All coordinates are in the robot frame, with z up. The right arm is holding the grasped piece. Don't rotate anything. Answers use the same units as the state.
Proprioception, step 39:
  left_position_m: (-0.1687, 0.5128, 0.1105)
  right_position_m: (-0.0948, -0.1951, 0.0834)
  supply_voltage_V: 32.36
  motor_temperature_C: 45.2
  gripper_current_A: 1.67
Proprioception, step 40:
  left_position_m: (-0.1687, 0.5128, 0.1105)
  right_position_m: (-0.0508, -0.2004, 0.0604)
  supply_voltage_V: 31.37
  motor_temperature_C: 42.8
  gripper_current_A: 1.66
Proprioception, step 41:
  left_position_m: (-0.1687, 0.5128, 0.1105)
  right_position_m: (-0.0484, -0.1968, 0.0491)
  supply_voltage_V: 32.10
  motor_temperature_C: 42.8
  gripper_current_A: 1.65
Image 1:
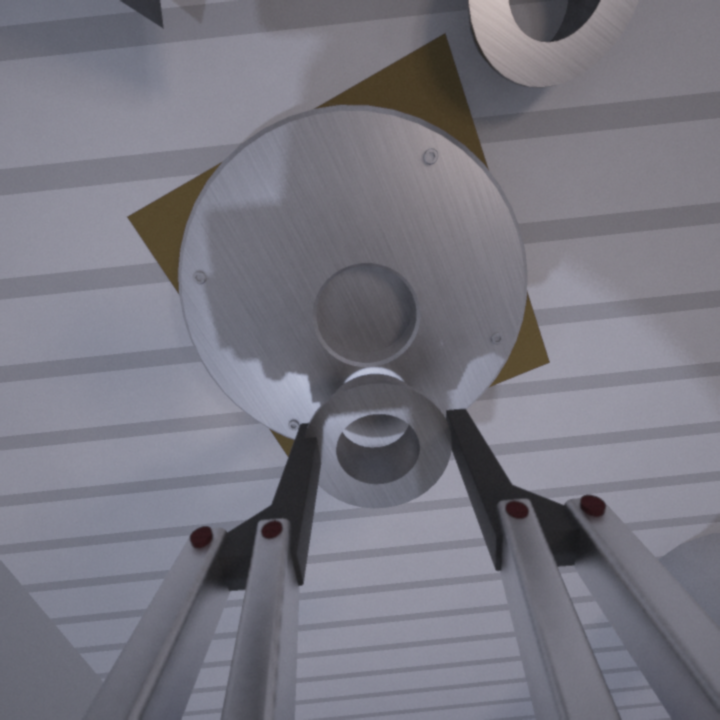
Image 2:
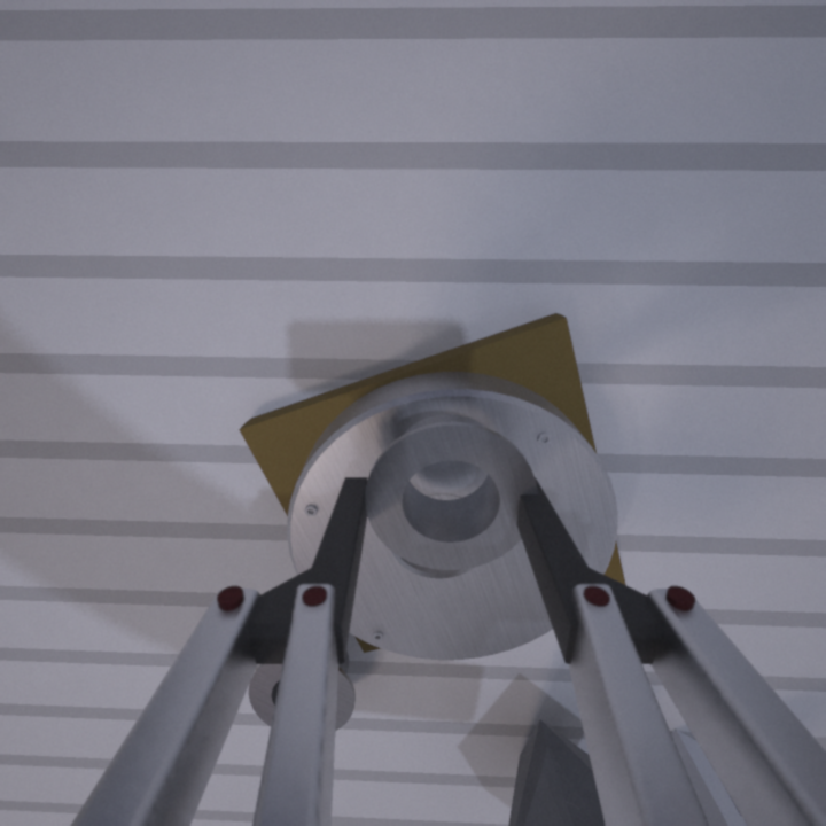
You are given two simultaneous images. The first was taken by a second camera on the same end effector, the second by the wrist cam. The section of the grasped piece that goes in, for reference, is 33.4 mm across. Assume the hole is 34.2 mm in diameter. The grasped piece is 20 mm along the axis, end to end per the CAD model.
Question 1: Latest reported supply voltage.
32.10 V
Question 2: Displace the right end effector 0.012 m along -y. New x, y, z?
(-0.0484, -0.2088, 0.0491)
